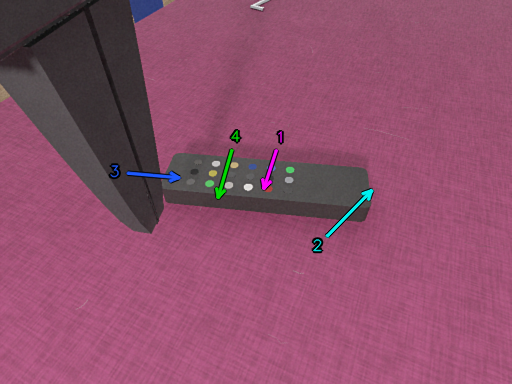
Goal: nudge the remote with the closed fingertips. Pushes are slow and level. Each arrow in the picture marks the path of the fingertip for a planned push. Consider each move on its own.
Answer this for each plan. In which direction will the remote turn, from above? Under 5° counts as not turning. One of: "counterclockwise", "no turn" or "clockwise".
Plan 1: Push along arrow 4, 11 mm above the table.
counterclockwise
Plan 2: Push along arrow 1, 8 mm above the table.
no turn
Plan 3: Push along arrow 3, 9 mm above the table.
no turn
